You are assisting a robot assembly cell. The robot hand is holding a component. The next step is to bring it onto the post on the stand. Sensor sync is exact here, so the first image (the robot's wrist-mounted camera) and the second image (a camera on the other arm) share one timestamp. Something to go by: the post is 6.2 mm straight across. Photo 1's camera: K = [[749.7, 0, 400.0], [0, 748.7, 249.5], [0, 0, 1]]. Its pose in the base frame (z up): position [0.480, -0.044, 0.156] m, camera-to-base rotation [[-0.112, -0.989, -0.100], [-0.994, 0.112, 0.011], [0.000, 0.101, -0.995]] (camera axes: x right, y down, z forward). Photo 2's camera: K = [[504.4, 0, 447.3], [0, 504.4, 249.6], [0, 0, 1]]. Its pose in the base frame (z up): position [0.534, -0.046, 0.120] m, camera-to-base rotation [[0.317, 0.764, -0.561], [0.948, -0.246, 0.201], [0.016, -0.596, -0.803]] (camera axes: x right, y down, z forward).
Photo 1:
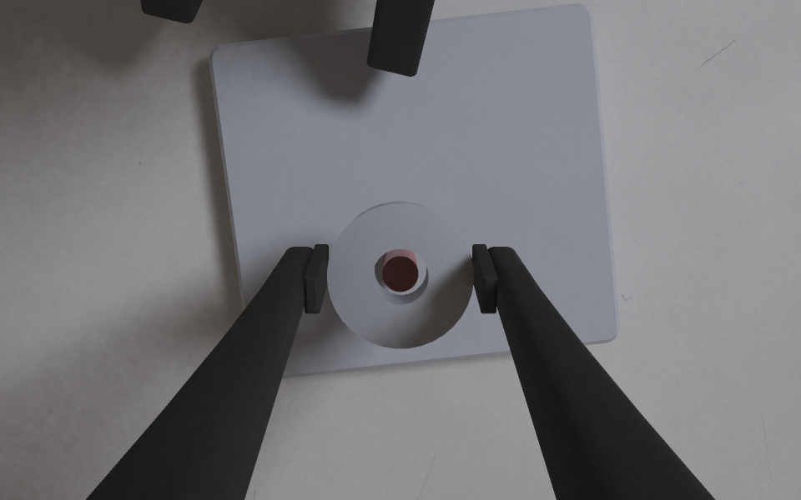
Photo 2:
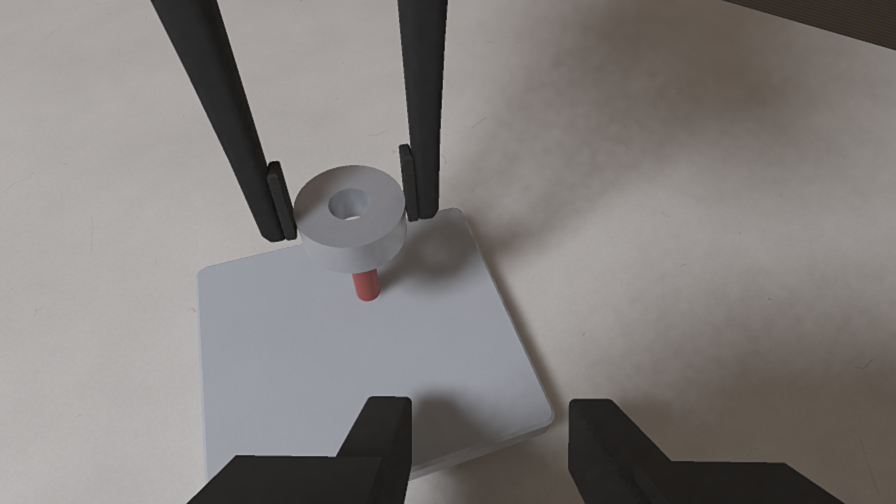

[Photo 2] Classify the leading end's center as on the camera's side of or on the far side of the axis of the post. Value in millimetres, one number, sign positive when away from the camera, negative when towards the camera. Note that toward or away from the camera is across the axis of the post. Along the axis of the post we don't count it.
-1.7
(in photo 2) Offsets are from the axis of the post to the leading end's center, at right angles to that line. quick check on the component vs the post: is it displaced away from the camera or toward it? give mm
toward the camera, 1.7 mm
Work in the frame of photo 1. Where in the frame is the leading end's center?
(400, 269)
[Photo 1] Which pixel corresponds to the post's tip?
(400, 274)
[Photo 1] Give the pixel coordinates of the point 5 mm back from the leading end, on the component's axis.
(400, 273)
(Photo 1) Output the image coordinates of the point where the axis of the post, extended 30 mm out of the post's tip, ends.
(400, 304)
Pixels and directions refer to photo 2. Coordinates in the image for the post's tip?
(358, 244)
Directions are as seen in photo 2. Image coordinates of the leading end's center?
(355, 231)
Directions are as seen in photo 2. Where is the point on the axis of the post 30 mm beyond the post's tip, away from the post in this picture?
(337, 143)
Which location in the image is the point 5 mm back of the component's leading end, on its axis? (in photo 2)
(352, 216)
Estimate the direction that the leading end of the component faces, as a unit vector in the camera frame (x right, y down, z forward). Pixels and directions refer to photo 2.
[-0.02, 0.60, 0.80]
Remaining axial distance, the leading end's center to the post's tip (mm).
6.9 mm
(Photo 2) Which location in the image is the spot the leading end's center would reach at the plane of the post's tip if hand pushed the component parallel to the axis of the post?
(359, 250)
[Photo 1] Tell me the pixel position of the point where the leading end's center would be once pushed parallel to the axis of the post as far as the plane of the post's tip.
(400, 264)
